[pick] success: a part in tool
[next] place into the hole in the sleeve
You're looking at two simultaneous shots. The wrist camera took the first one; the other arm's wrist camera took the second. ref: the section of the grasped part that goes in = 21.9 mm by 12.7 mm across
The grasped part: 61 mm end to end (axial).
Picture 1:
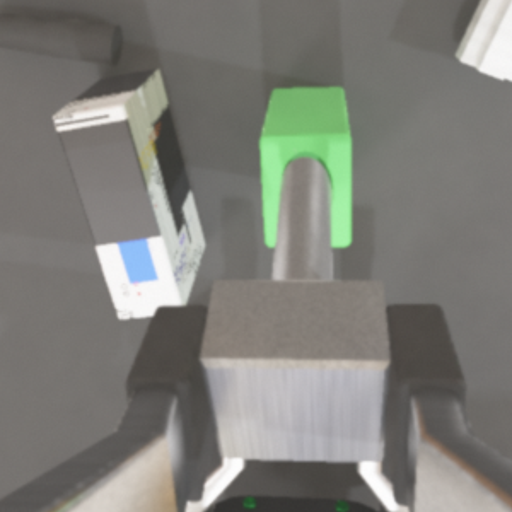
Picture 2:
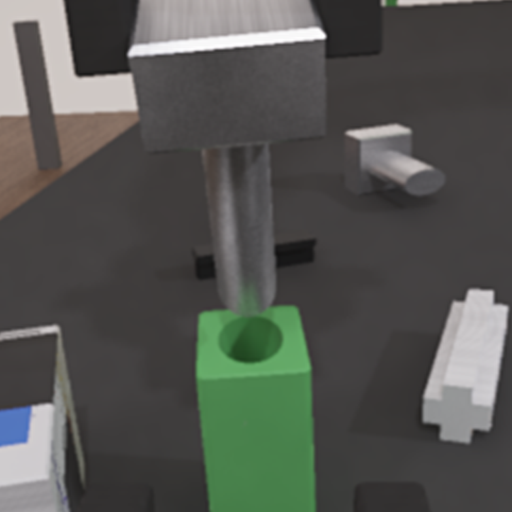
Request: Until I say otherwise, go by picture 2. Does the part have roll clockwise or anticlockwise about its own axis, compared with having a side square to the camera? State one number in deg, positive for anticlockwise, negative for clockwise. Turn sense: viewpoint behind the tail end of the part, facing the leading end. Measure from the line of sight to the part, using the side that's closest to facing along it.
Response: 0.0

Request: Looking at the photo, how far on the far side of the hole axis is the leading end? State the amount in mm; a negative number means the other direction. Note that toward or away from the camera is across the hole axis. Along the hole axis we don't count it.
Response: +5.0

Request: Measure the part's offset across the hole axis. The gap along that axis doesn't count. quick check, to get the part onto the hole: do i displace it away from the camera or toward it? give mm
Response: toward the camera, 5.0 mm

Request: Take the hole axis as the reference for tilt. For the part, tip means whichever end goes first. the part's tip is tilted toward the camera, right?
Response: no

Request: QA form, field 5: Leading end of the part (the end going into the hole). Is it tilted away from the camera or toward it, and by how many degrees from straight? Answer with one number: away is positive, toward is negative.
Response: 16.5°
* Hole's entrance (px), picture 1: (306, 192)
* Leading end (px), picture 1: (305, 192)
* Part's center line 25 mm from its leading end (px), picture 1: (303, 266)
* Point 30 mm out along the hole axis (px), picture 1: (304, 247)
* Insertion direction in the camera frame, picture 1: [0.05, -0.37, 0.93]
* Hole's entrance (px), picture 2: (250, 338)
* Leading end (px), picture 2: (246, 284)
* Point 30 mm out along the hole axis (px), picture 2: (241, 206)
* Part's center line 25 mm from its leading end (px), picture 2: (238, 186)
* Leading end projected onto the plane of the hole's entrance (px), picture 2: (249, 328)
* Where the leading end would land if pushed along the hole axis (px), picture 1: (306, 175)

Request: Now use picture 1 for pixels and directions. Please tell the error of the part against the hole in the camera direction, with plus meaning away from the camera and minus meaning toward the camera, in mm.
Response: -5.0 mm

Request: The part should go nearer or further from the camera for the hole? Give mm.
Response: Further, 5.0 mm.
